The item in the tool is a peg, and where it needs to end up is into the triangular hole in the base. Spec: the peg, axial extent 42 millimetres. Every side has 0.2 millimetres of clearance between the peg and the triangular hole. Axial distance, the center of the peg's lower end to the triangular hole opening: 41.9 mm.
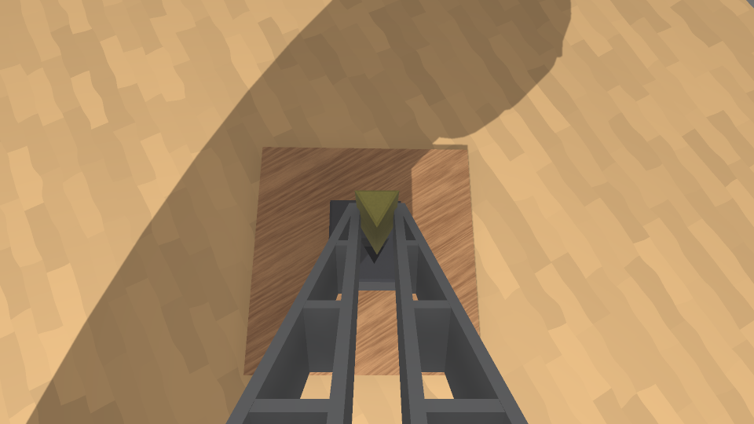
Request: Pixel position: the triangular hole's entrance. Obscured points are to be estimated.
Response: (374, 246)

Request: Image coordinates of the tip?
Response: (376, 235)

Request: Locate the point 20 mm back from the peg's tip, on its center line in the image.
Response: (376, 221)

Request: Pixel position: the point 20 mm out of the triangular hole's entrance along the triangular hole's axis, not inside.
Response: (375, 236)

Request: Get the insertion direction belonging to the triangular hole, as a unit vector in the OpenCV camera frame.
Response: [-0.03, 0.30, 0.95]

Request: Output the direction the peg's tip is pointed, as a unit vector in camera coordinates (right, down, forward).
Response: [0.00, 0.30, 0.95]

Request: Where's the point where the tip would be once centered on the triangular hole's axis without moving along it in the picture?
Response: (376, 222)

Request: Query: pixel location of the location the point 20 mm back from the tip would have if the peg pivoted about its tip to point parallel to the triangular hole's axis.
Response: (378, 221)

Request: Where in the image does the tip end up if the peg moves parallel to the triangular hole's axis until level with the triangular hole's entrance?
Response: (374, 256)

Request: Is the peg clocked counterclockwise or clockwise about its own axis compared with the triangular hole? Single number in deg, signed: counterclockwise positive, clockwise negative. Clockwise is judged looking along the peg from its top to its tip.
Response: 0

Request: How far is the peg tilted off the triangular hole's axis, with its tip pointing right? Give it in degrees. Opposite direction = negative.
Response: 2

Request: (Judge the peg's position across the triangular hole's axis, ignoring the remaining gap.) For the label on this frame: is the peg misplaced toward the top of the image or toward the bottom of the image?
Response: Bottom

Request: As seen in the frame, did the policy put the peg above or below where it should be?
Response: Below
